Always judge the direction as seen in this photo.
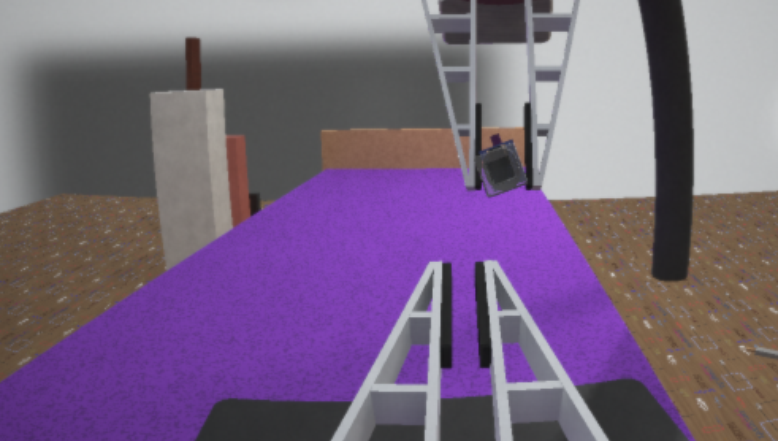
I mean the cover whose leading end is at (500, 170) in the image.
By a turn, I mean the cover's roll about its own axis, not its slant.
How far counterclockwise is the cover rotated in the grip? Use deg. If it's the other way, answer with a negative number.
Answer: 20
